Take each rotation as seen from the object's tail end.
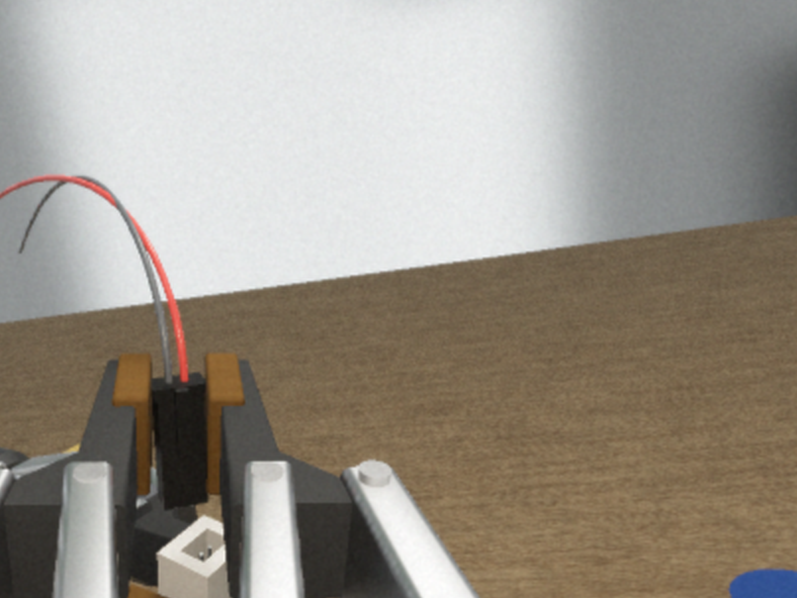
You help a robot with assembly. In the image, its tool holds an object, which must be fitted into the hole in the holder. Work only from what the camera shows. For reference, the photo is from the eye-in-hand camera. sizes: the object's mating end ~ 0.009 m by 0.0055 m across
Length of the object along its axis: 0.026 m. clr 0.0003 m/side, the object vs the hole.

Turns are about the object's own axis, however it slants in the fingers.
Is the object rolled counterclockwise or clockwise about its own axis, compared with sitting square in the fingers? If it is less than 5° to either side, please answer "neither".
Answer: counterclockwise
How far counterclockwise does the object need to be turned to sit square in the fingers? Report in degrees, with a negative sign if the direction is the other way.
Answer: -15
